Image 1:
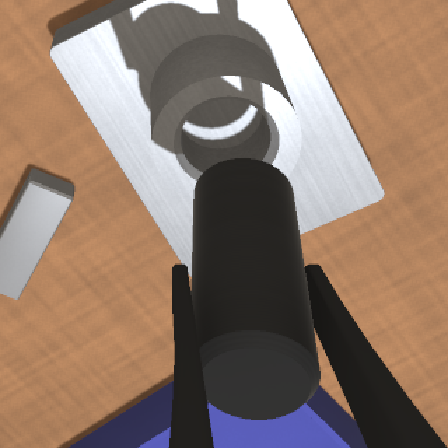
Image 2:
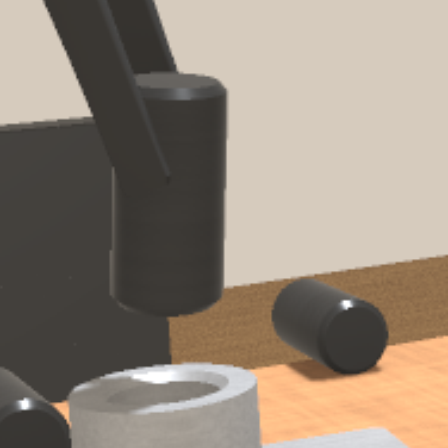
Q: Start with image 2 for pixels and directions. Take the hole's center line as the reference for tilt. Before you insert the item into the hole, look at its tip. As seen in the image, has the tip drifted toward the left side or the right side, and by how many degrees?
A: The left side, 5 degrees

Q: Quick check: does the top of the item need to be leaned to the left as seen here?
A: Yes.

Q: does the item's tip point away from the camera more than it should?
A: yes

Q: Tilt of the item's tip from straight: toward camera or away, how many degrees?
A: Away, 7°

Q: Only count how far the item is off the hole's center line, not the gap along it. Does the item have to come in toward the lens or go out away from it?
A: in

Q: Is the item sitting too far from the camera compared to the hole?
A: Yes

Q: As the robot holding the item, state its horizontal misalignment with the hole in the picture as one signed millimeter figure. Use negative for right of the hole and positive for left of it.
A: -2.3 mm

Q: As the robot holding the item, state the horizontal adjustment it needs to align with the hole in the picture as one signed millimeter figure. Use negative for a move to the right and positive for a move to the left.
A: +2.3 mm

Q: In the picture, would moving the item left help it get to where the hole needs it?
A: Yes
